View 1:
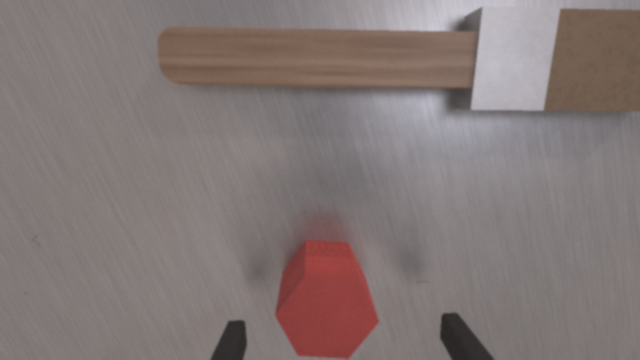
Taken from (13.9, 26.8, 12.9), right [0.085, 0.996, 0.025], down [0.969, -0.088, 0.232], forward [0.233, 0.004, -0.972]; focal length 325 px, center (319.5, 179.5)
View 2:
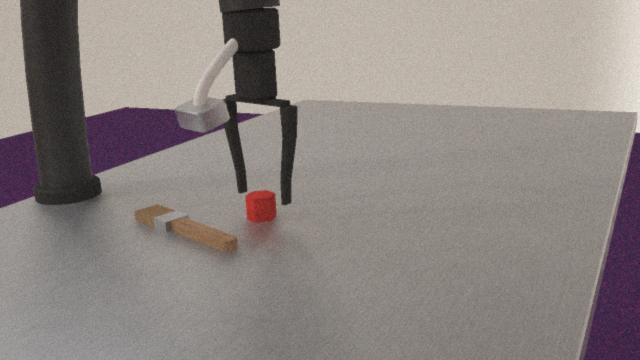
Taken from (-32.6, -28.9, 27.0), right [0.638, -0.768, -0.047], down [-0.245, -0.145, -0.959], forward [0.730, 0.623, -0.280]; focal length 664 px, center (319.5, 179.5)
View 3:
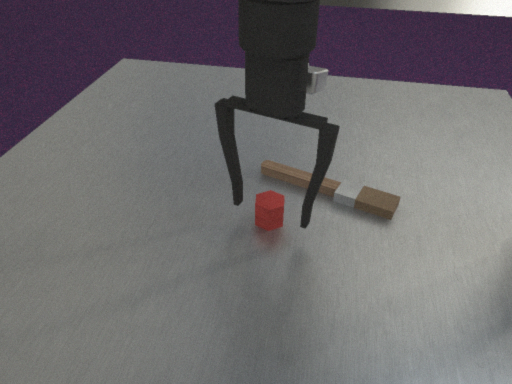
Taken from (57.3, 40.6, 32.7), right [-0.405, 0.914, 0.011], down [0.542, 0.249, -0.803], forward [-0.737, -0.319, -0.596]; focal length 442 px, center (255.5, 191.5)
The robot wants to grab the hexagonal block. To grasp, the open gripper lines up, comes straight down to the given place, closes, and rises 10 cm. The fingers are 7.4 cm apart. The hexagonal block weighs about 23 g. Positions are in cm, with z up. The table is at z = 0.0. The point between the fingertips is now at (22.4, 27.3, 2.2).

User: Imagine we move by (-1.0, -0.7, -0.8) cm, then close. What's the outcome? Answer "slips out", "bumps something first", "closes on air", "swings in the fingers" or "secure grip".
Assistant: secure grip

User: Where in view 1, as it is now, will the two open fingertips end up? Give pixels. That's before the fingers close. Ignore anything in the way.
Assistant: (228, 298) and (415, 292)

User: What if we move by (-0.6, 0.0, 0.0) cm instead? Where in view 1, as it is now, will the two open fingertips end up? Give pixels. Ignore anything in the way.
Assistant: (243, 319) and (439, 312)

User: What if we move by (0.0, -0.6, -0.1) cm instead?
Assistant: (231, 332) and (423, 326)
